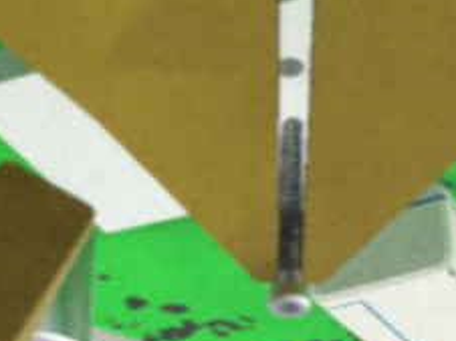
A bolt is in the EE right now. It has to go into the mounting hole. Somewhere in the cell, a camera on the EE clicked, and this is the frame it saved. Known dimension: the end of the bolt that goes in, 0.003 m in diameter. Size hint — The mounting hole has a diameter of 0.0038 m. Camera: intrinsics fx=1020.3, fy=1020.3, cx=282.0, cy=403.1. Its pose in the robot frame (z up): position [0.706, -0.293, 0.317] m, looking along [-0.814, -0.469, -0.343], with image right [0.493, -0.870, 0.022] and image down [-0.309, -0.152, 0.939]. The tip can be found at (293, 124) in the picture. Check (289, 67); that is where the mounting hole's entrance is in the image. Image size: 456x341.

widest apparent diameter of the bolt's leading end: 25 px
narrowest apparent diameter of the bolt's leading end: 16 px
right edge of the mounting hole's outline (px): (304, 67)
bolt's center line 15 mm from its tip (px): (290, 234)
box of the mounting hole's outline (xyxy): [273, 57, 304, 77]
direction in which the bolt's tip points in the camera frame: [0.02, -0.92, 0.39]
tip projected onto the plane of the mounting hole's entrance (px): (291, 54)

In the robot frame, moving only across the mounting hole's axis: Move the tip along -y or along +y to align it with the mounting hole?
-y

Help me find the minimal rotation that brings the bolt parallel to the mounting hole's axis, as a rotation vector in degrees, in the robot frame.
[4, -1, 0]

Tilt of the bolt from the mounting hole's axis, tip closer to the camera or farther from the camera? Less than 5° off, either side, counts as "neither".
neither

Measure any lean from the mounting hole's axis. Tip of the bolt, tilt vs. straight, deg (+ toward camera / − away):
-3°

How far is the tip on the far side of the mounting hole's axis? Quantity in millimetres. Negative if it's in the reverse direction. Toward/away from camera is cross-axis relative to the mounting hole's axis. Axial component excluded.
-2

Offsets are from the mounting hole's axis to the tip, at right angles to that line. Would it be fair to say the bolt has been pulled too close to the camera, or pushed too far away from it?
pulled

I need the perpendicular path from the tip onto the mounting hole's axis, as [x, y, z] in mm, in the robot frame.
[-2.3, -1.0, 0.0]

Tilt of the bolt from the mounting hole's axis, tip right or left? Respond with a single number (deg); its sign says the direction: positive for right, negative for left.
+3
